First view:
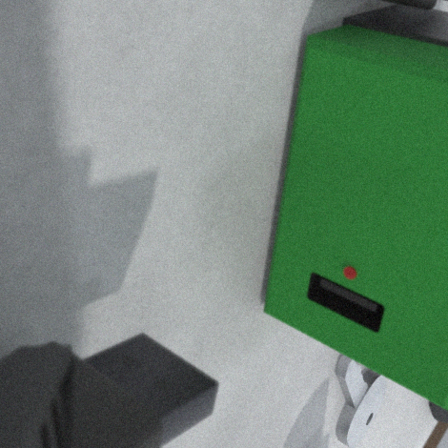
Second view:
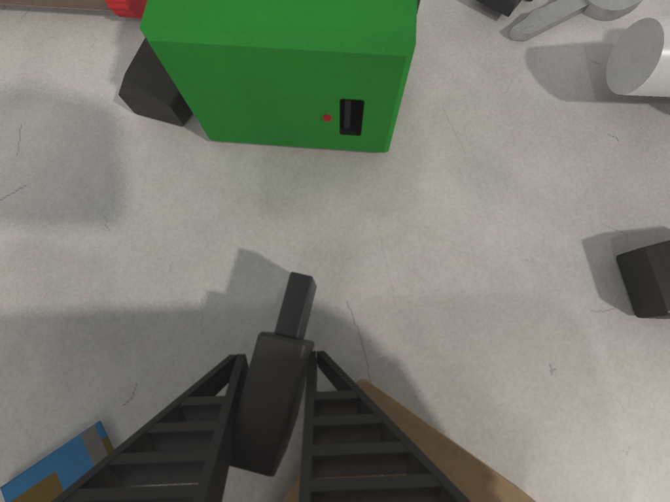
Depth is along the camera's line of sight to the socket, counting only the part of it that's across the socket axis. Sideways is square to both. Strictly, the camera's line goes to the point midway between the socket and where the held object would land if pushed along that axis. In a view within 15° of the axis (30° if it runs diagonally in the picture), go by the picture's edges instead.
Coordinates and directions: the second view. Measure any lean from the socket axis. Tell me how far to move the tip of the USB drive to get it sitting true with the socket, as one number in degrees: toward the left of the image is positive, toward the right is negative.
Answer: 8°
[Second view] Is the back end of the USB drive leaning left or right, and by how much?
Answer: Left, 8°
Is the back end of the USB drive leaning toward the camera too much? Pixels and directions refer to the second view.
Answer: No
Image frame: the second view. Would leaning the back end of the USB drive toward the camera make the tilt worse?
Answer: No
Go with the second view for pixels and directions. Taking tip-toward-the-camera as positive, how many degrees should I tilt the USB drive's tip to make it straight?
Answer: -2 degrees
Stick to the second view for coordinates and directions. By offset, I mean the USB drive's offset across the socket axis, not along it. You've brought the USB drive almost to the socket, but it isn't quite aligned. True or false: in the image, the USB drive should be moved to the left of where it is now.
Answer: False
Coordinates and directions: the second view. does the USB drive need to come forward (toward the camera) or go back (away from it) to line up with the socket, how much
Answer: forward, 3.5 mm
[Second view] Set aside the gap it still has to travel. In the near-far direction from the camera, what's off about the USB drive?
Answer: It's too far from the camera.
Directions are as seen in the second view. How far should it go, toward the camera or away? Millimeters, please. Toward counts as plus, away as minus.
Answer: +3.5 mm
